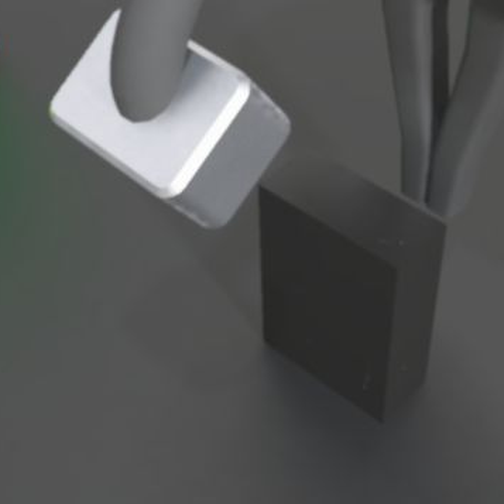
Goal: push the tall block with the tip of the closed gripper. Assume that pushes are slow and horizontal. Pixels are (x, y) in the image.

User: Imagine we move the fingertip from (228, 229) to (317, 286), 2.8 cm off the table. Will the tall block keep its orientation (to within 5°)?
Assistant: Yes.
